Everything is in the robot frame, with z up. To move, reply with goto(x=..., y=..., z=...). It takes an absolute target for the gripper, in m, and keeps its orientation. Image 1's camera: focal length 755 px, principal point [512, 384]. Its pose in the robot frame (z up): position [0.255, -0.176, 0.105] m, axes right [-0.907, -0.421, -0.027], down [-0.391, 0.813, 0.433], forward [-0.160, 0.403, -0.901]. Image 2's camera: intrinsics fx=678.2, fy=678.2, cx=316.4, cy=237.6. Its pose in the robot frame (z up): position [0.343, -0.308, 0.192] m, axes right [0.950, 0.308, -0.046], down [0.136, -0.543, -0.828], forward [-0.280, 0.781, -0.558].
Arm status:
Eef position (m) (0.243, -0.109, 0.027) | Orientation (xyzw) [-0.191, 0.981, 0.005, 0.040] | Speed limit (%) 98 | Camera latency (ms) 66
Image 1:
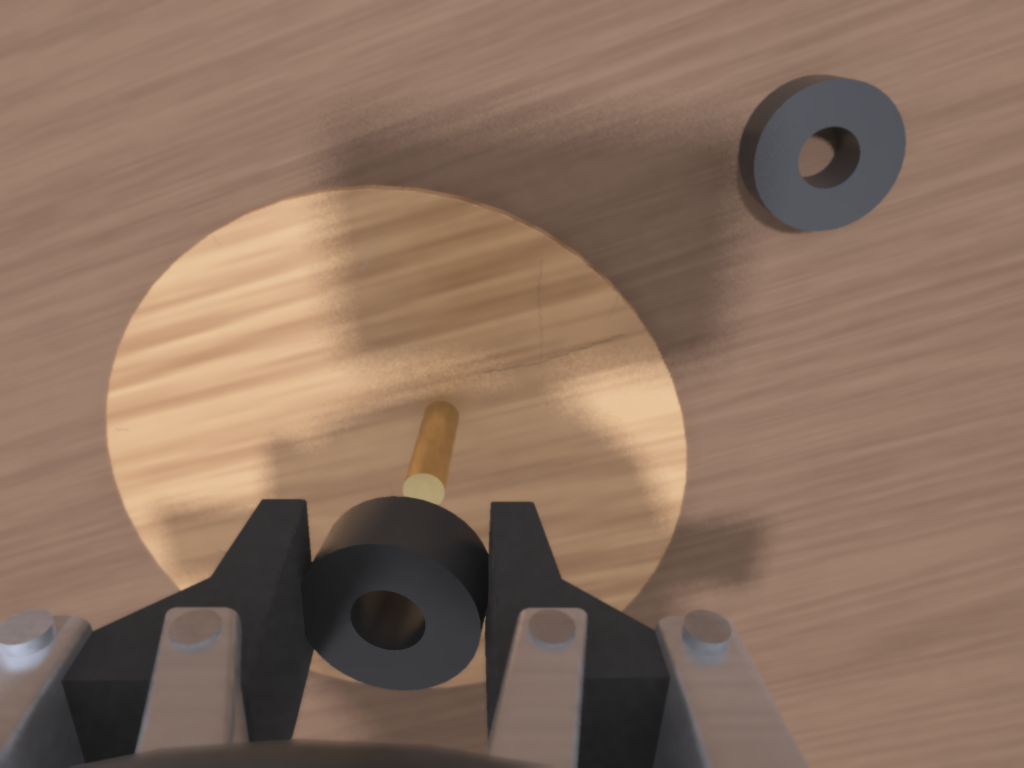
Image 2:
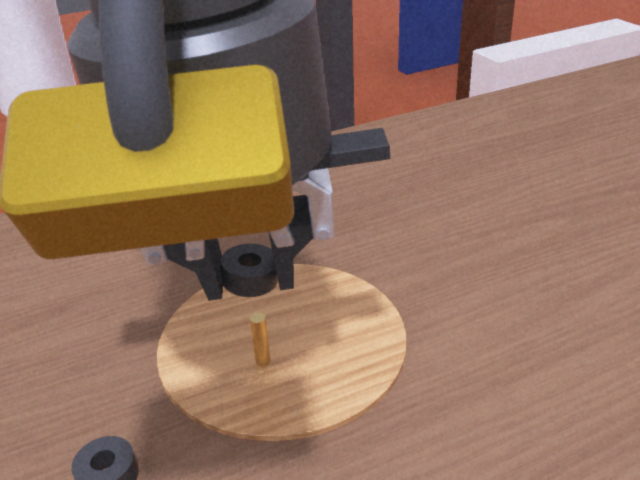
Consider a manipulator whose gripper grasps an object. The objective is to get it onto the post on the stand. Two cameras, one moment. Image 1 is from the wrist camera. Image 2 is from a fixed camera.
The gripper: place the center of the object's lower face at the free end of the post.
goto(x=0.243, y=-0.106, z=0.004)
